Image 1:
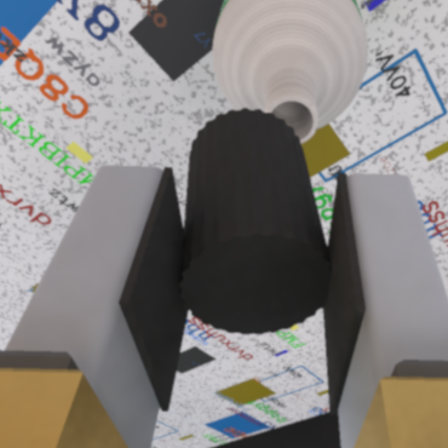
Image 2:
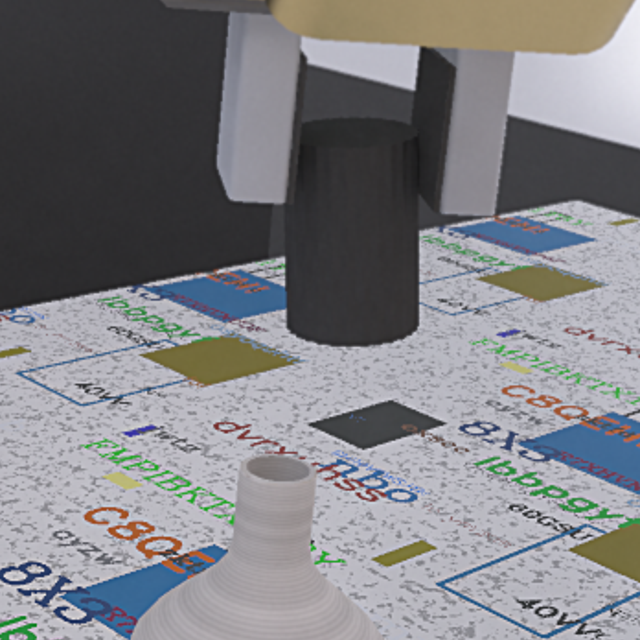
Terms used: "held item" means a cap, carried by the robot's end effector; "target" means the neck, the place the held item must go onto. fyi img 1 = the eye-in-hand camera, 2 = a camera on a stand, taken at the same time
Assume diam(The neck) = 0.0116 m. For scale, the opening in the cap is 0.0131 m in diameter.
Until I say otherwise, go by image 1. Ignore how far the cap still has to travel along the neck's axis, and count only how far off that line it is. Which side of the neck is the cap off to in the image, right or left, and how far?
Left, 7.9 mm
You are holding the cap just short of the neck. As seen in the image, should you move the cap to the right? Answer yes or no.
Yes
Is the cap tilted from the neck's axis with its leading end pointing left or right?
left
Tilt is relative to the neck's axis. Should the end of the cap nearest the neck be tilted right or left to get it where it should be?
right
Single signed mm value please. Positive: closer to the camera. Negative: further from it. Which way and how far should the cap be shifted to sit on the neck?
-6.1
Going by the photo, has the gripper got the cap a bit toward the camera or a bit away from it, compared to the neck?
A bit toward the camera, 6.1 mm.
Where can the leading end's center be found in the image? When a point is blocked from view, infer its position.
[247, 161]
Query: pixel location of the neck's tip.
[291, 122]
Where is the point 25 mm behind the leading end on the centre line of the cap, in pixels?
[257, 273]
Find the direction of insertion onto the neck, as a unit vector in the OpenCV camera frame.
[0.00, -0.73, 0.68]
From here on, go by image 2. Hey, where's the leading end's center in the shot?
[352, 324]
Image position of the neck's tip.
[278, 468]
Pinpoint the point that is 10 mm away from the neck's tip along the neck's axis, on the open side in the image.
[284, 405]
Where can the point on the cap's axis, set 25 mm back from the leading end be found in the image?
[350, 152]
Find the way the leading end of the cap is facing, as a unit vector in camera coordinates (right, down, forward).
[0.03, 0.96, 0.28]
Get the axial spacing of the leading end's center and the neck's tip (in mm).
24.9 mm
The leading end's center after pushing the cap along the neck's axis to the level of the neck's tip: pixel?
[335, 487]
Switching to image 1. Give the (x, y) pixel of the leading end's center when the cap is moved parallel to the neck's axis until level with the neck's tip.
[254, 92]
